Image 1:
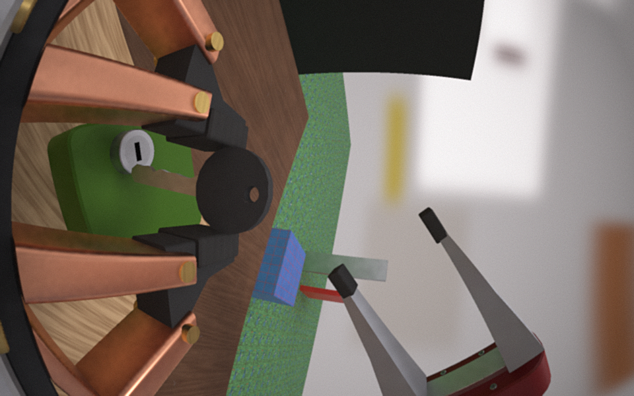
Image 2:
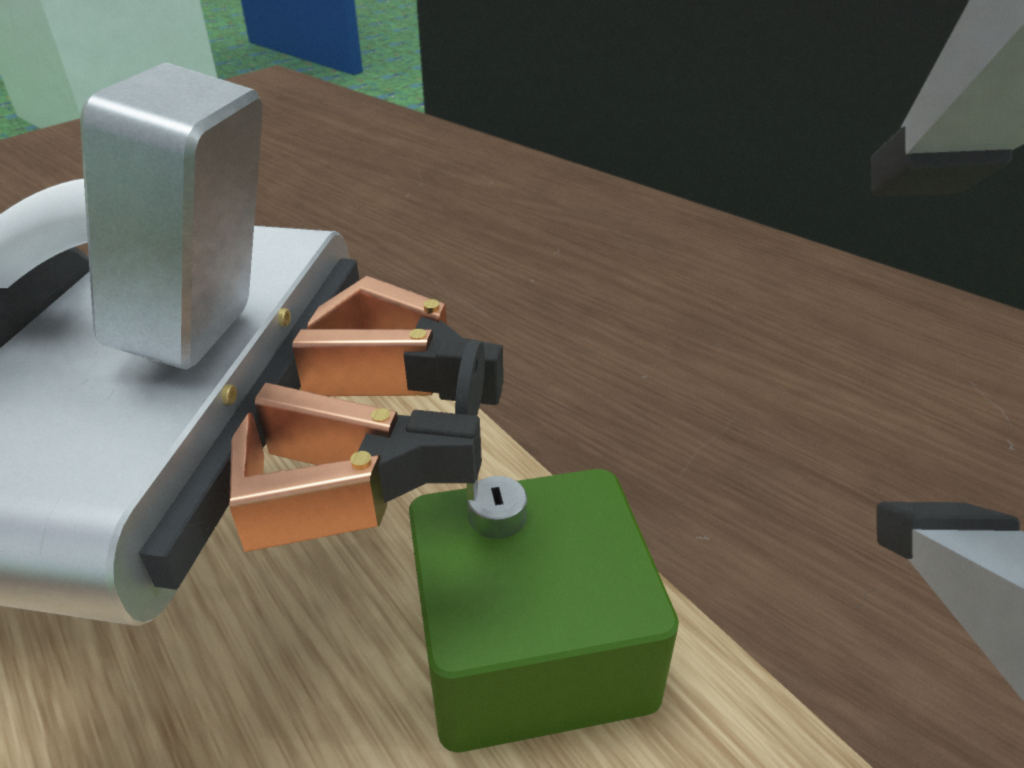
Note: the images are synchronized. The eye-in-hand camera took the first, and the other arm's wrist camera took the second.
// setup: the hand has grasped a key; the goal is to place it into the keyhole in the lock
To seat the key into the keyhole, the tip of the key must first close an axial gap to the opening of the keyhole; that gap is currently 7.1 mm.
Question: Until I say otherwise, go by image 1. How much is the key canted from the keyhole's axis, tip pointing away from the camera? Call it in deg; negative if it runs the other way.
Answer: -1.5
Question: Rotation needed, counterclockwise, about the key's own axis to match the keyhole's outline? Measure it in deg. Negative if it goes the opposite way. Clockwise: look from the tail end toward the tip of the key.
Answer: +21.0
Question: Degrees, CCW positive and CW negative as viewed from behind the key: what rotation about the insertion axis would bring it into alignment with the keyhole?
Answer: 21.0°
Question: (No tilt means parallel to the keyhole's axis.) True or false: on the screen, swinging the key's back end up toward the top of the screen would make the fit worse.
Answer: False
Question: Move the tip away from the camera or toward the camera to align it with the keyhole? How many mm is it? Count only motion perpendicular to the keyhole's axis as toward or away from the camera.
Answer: away, 7 mm
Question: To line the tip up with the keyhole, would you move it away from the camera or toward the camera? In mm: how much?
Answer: away, 7 mm
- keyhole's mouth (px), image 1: (138, 151)
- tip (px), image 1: (133, 171)
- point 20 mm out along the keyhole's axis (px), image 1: (168, 149)
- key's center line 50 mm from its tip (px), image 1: (248, 193)
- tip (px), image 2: (473, 497)
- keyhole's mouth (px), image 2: (497, 496)
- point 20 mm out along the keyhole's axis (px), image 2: (496, 447)
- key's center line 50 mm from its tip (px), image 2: (470, 370)
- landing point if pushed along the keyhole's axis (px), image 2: (473, 514)
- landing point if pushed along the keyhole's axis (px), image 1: (124, 171)
